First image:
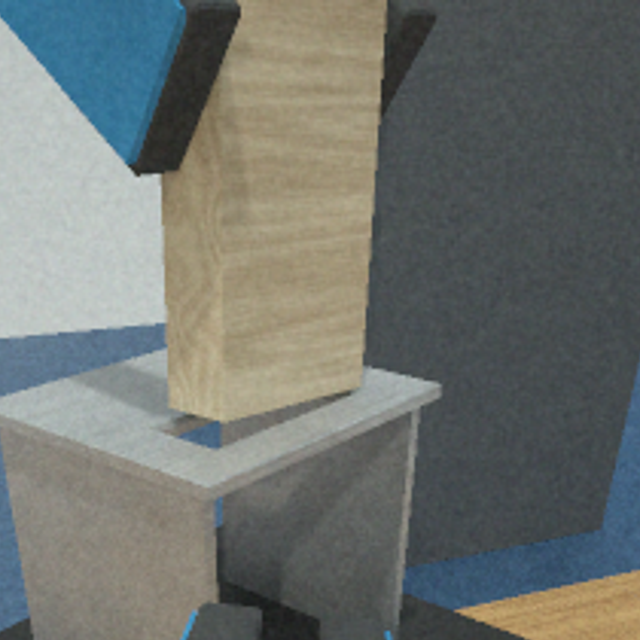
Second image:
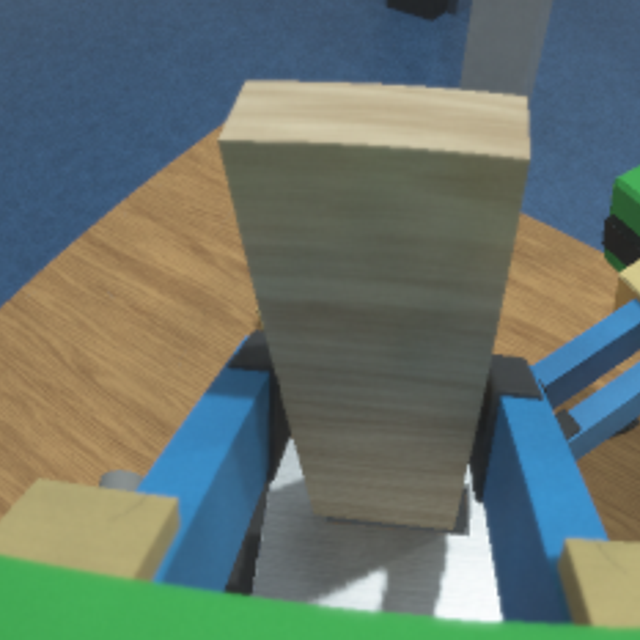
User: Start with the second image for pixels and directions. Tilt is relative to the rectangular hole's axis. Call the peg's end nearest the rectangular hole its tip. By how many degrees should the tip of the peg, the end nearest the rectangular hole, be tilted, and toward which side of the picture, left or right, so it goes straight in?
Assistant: 4° to the left
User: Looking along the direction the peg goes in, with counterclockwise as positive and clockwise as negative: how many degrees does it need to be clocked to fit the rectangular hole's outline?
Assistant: 2°
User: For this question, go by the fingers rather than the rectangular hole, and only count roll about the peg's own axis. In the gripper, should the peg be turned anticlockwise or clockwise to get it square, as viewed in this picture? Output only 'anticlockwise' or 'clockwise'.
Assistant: anticlockwise
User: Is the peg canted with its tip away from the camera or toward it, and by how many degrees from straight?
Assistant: Tip away from the camera, 2°
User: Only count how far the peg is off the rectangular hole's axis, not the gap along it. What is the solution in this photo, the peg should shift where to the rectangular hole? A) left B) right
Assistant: B
